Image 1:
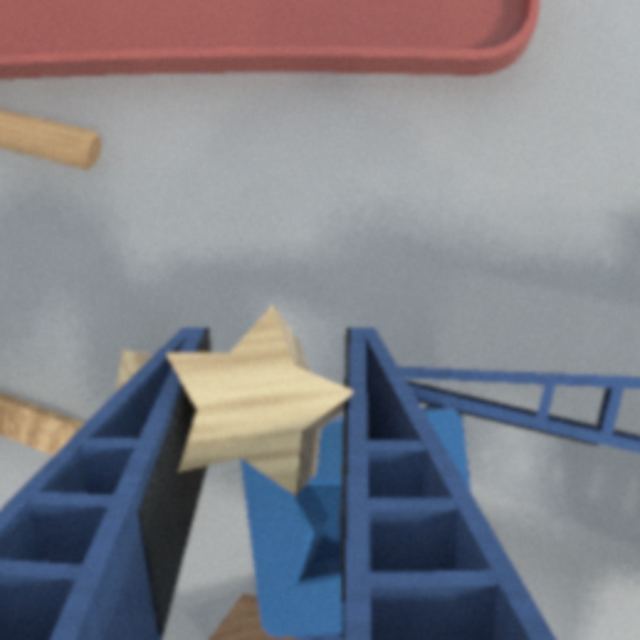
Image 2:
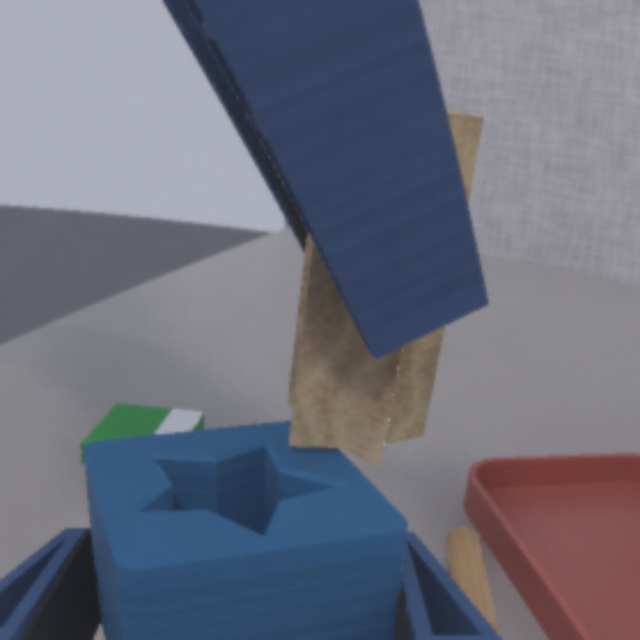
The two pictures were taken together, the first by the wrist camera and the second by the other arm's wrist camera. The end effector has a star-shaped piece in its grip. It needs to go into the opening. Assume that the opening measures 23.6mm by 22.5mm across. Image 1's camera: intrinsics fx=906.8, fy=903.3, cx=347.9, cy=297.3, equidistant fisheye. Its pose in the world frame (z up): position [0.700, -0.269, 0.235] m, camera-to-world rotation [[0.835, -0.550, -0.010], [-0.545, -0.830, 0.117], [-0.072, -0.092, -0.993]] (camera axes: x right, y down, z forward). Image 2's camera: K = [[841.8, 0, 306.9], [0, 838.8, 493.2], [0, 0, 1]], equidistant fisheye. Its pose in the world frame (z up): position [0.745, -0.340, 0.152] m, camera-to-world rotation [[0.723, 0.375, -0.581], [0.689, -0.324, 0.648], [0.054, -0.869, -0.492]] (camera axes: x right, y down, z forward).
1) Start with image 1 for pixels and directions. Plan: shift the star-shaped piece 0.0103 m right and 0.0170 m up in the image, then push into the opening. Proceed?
Not yet. That move goes the wrong way. Tilt the star-shaped piece's tail end 6 degrees left and 3 degrees down in the image, pivoting on its leading end. Move the star-shaped piece 0.0103 m right and 0.0170 m down in the image. Then guide it straight in.
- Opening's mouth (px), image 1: [359, 527]
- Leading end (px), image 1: [287, 410]
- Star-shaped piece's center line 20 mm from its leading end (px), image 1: [273, 407]
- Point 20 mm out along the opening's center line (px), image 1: [341, 554]
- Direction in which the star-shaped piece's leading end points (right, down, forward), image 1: [0.01, 0.14, 0.99]
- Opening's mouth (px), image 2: [231, 481]
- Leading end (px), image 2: [348, 429]
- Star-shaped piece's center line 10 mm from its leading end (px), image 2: [360, 359]
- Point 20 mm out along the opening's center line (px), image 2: [231, 313]
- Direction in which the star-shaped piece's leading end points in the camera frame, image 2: [-0.12, 0.84, 0.53]
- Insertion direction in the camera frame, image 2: [-0.04, 0.89, 0.45]
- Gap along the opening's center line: 0.0013 m
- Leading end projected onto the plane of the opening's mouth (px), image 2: [348, 438]
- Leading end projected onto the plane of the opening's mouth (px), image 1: [288, 410]

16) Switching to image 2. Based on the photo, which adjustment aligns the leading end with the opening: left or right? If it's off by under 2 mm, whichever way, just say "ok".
Left

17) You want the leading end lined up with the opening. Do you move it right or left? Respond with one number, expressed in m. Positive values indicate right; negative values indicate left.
-0.0142
